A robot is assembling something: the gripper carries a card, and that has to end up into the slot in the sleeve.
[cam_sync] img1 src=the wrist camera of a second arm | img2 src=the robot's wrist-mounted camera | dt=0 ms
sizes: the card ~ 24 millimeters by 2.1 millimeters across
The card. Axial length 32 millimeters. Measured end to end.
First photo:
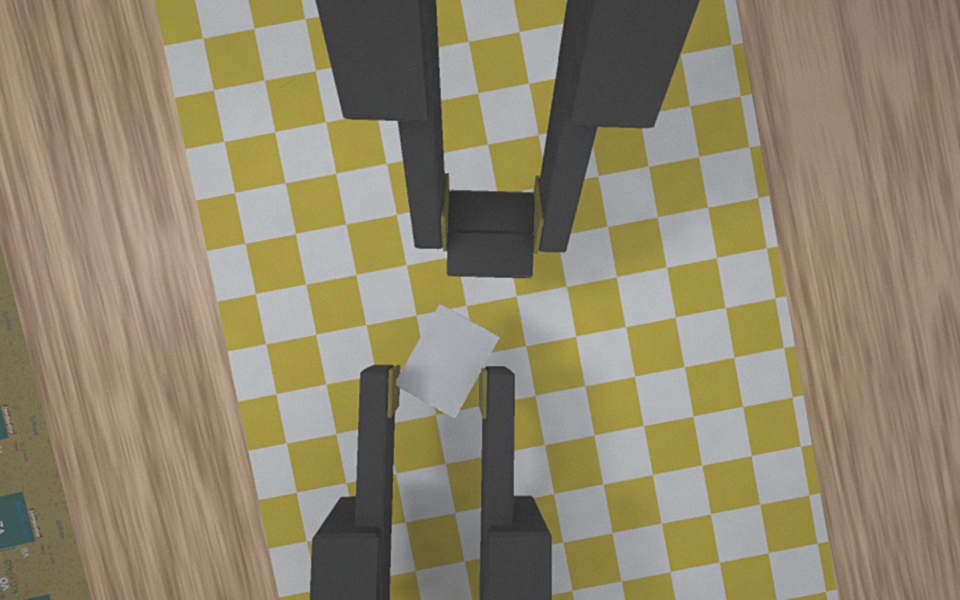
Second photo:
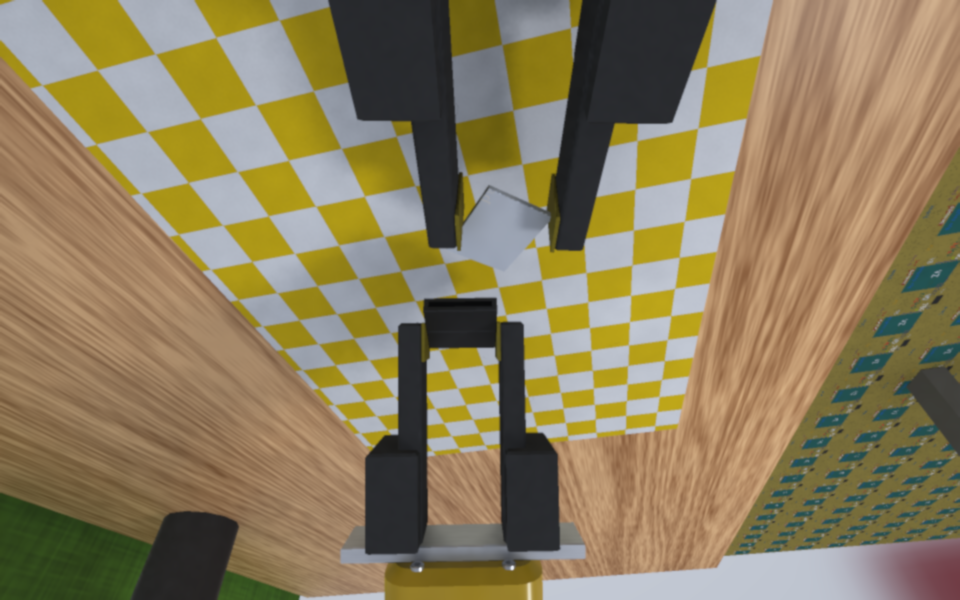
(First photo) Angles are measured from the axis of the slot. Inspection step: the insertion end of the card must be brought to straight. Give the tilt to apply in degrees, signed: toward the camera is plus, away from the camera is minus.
2°

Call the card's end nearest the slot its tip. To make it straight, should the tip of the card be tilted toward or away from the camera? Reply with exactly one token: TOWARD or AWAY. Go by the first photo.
TOWARD

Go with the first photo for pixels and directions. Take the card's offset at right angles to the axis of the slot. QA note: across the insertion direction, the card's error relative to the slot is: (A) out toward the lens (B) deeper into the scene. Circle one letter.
B

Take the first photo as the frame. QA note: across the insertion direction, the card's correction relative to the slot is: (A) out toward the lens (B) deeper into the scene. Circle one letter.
A

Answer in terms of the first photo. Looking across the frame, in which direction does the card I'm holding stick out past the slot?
To the left.

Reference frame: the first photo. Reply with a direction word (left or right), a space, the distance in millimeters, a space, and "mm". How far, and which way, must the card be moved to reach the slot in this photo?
right 6.3 mm

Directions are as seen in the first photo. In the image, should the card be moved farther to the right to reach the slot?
Yes

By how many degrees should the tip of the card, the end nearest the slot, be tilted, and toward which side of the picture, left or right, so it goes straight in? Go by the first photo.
28° to the left

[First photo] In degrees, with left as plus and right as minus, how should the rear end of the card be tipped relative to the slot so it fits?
-28°
